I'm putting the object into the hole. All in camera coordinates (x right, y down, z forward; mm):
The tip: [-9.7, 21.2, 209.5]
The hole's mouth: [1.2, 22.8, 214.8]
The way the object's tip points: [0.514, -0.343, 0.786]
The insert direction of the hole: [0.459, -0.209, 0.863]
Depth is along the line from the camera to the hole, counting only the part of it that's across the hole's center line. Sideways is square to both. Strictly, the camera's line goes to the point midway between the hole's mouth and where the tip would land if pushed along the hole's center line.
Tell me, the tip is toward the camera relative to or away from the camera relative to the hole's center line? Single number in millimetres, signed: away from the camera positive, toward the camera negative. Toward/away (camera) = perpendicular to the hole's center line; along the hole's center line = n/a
4.4
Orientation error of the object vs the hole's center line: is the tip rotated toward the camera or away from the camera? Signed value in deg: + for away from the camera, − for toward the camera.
-8
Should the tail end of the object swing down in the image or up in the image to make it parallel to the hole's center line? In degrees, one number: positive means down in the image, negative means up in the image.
-4
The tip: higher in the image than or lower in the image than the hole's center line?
Higher
